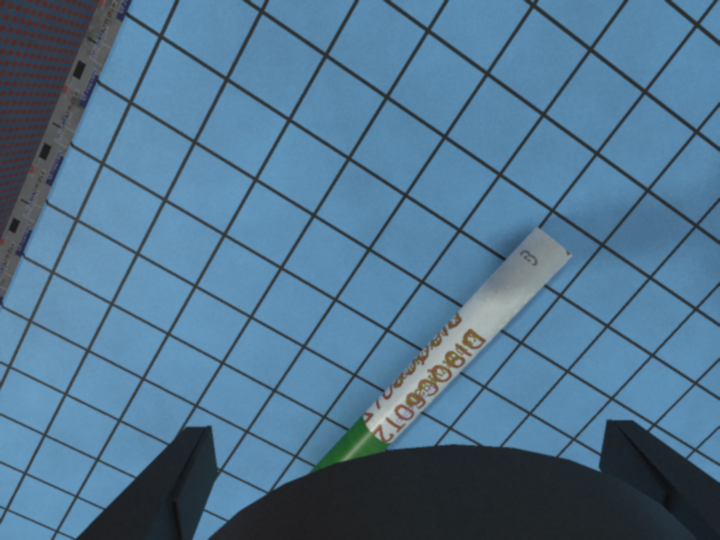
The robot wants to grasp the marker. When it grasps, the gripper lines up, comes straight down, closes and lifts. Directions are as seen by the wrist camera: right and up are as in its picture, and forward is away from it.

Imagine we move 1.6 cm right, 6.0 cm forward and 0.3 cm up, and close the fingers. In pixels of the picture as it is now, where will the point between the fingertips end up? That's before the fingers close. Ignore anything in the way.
(436, 376)

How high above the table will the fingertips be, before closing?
2.3 cm

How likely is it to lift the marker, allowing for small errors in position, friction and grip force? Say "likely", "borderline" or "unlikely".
unlikely
